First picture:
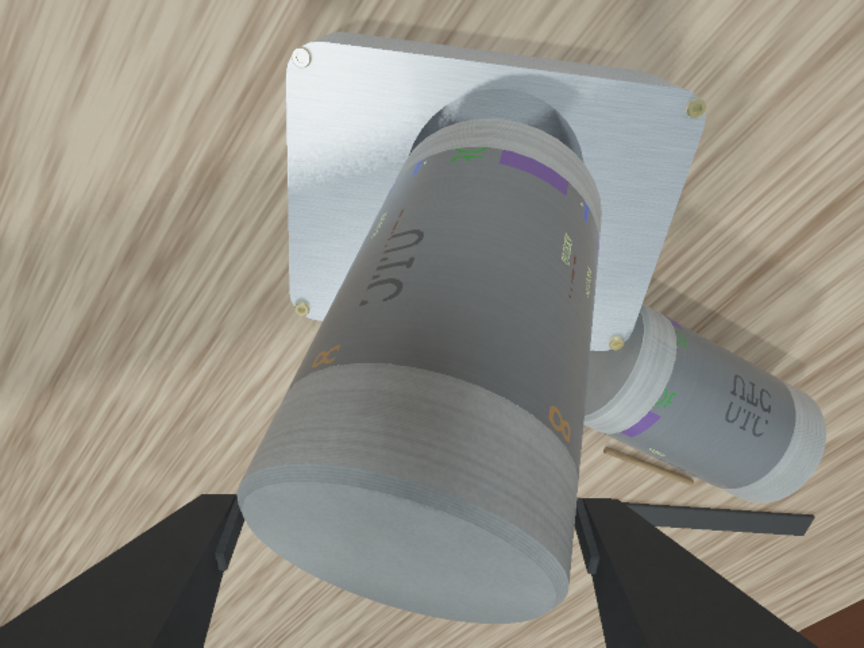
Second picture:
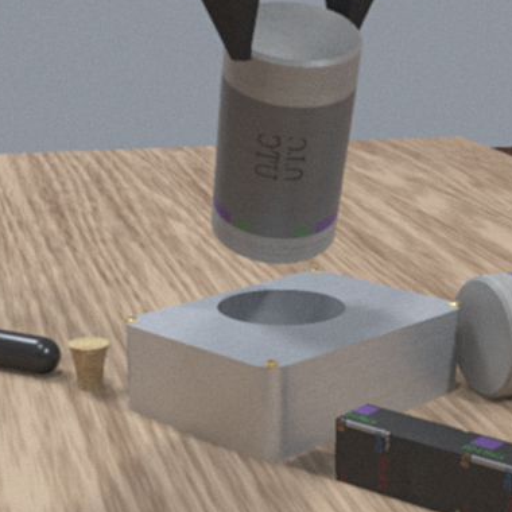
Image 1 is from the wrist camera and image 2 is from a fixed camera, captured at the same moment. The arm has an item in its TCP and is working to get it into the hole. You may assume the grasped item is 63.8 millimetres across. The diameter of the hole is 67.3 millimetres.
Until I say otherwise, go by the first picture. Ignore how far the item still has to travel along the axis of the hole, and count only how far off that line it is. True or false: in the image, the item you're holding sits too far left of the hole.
True

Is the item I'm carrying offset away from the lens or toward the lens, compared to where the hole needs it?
It's offset toward the lens.

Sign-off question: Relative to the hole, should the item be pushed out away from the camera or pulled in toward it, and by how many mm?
Out away from the camera, 4 mm

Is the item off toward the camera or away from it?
toward

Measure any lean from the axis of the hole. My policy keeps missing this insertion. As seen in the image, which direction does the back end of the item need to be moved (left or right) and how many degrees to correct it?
Right, 17.3 degrees

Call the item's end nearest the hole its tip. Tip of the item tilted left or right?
Right

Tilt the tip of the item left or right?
Left

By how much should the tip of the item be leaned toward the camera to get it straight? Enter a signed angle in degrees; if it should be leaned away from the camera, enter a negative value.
-13.1°

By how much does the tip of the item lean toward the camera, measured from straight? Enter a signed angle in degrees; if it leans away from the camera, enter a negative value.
13.1°
